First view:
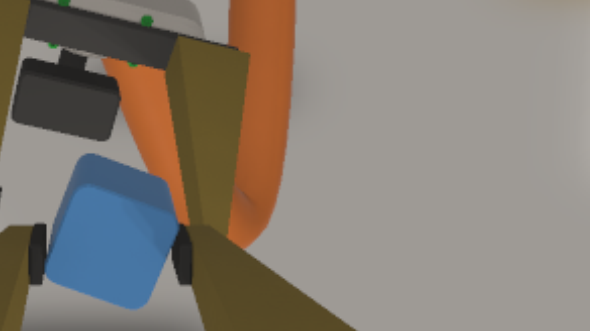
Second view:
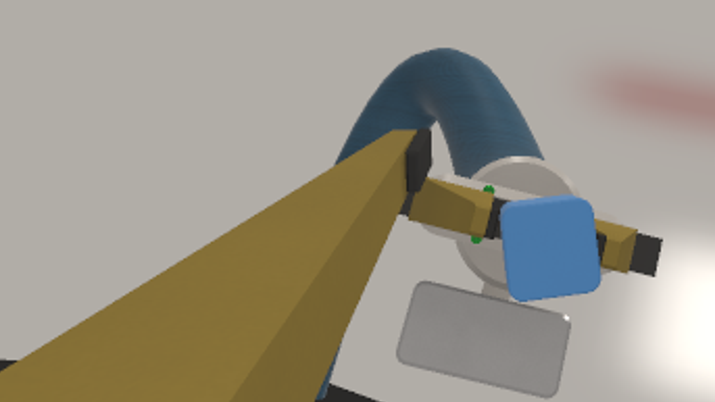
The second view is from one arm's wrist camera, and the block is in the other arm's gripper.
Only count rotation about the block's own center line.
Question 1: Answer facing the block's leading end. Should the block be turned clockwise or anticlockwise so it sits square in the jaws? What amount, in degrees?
clockwise, 21 degrees
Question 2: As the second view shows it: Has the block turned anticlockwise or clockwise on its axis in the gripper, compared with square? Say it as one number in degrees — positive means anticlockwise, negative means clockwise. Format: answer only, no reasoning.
+21
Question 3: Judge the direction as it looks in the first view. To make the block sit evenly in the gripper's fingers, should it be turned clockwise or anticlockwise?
anticlockwise
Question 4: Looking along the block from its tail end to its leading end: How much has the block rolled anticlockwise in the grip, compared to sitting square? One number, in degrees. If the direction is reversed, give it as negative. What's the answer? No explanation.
-21
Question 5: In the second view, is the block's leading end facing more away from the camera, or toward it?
toward
